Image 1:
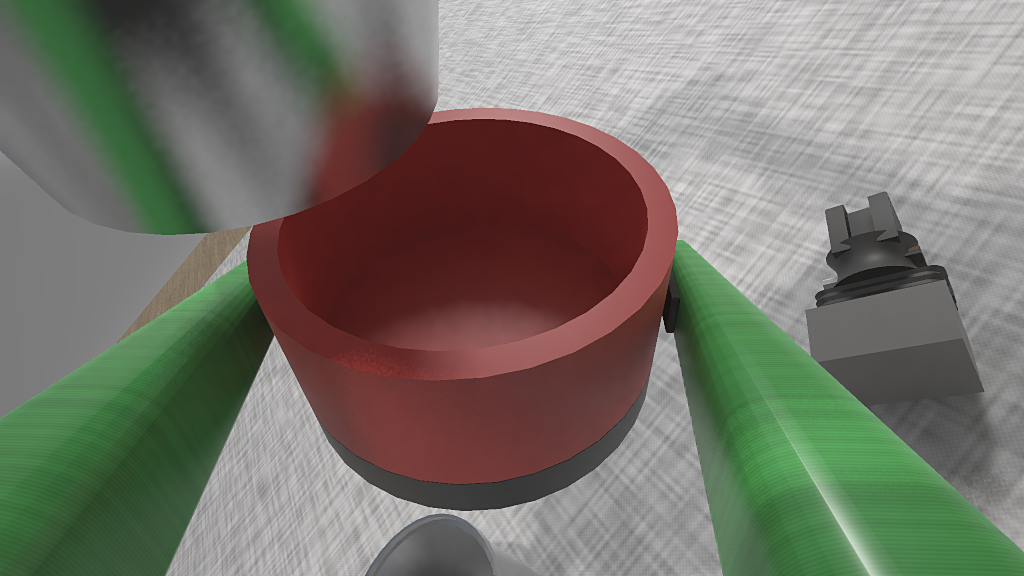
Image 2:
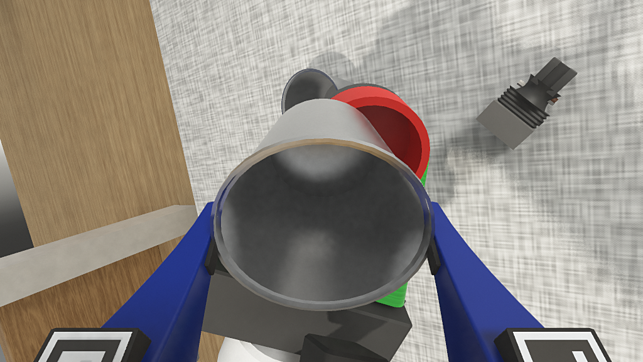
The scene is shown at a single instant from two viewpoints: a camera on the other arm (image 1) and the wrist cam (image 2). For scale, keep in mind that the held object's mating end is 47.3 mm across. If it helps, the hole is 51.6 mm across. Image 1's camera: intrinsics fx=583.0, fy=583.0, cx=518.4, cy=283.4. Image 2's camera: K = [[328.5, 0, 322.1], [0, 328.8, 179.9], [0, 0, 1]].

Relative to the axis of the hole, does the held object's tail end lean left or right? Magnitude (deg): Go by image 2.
3 degrees left

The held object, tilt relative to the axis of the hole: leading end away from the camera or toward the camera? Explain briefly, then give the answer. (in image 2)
If it were straight, the held object would be seen about 22° from end-on
It's seen about 27° from end-on
Its tail end leans 27 - 22 = 5° away from the camera, so its leading end points toward the camera
Final answer: toward

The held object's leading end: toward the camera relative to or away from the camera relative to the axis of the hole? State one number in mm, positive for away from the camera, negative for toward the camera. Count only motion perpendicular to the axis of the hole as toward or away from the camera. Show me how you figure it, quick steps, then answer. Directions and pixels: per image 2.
Image 2: leading end at (322,152), hole at (369,157)
Image 1: leading end at (249,101), hole at (464,209)
Let g be the gap along the axis, d the offset away from image 2's camera, and s the offset to the right in image 2
s ≈ -20.2 mm
In image 2 it looks -9.2 mm out along the axis: 0.42 g + 0.9 d + 0.13 s = -9.2
In image 1 it looks 16.3 mm out along the axis: 0.8 g - 0.54 d + 0.26 s = 16.3
Solving: g = 16.7 mm, d = -15.1 mm
Final answer: -15.1

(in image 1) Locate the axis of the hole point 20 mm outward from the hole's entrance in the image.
(446,73)

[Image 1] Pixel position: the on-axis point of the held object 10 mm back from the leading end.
(215,22)

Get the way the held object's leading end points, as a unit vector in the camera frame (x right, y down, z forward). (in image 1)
[0.03, 0.65, 0.76]

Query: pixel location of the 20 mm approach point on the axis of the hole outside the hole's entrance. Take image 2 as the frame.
(376,175)

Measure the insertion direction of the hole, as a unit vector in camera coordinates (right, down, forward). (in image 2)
[-0.02, -0.46, 0.89]

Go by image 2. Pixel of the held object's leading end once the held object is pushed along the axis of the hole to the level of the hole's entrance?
(322,138)

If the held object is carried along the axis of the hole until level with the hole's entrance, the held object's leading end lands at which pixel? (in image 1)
(291,209)

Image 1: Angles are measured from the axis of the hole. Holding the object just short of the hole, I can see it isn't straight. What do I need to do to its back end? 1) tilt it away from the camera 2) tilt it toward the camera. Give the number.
1

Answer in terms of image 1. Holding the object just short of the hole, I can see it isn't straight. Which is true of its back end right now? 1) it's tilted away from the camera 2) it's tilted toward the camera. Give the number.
2

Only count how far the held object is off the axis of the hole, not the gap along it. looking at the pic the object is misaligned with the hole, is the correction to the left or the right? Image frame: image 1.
to the right

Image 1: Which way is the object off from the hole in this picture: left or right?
left

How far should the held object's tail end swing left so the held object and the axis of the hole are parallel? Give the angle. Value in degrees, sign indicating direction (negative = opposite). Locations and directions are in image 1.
-1
